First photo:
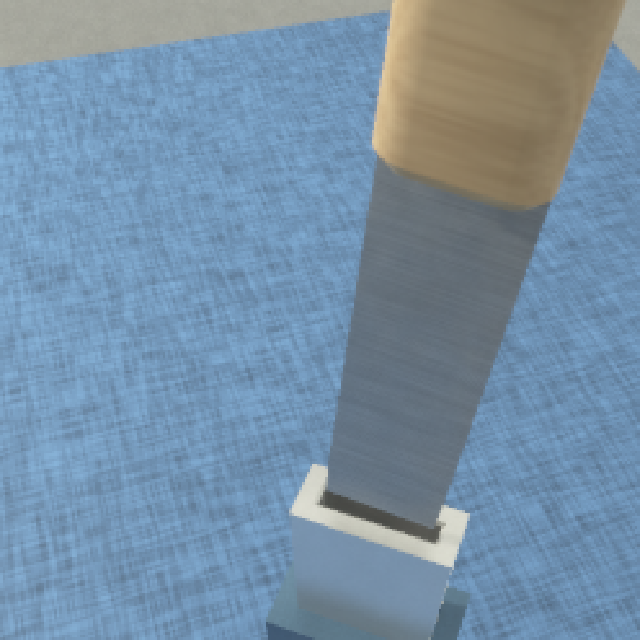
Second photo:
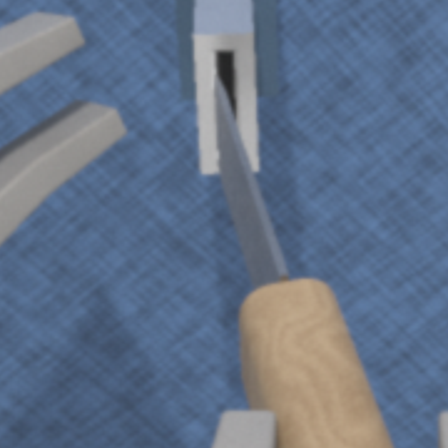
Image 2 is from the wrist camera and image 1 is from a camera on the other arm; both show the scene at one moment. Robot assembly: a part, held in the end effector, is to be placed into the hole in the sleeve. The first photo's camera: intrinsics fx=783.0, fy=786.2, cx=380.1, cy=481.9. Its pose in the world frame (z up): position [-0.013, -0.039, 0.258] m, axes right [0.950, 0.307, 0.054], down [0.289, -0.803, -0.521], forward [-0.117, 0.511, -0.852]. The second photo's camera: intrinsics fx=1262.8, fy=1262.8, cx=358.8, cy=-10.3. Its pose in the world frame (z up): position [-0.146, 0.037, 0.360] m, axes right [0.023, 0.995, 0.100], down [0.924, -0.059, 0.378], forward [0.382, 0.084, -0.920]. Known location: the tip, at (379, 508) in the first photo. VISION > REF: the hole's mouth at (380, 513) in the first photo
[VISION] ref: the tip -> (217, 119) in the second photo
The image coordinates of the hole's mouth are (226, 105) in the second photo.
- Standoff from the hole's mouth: 5.4 mm
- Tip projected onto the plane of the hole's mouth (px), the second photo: (217, 106)
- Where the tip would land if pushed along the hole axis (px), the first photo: (378, 522)
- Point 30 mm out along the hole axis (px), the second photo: (227, 182)
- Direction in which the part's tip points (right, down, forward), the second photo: [-0.26, -0.41, 0.87]
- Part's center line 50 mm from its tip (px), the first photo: (439, 274)
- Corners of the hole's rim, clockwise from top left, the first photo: (325, 486), (442, 525), (436, 541), (317, 502)
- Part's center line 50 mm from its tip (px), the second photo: (267, 273)
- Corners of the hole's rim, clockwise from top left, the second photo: (215, 53), (233, 52), (238, 155), (220, 155)
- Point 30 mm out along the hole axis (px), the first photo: (390, 417)
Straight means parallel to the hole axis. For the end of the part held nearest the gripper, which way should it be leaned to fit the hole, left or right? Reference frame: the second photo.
left
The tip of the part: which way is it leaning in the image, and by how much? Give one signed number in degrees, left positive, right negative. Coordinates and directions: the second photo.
9°
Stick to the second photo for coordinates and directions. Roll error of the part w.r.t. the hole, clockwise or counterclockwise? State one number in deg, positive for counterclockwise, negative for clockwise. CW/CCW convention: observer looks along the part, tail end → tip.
0
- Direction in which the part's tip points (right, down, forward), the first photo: [-0.15, 0.63, 0.76]
